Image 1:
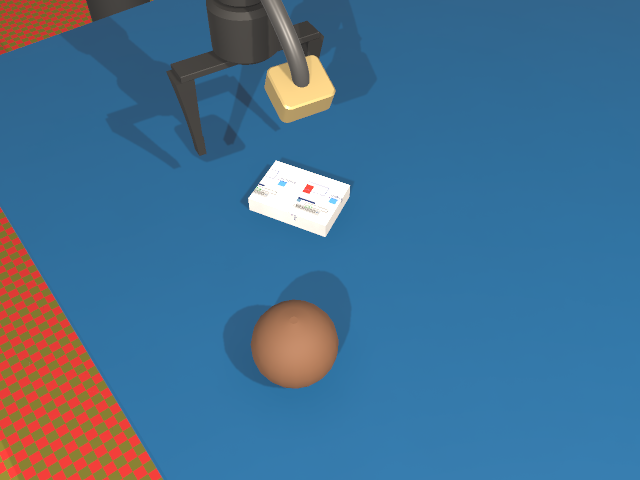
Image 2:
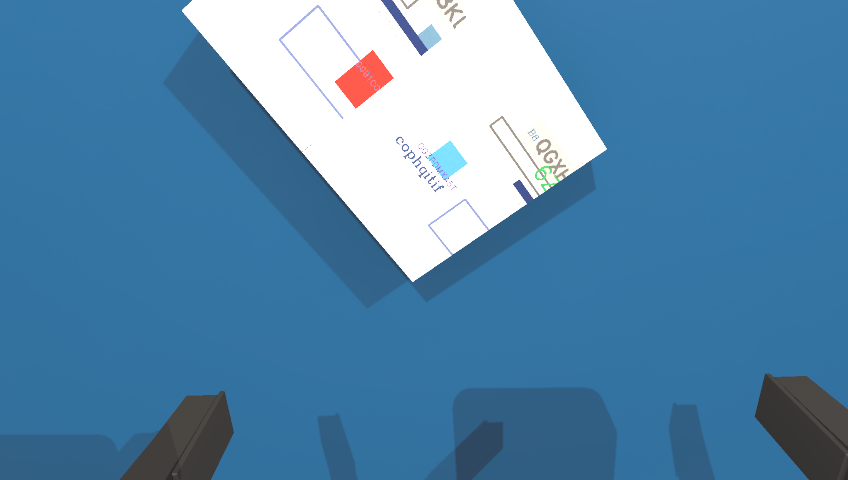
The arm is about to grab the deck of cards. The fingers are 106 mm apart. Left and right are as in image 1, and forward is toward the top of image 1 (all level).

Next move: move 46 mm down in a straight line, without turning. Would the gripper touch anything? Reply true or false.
false
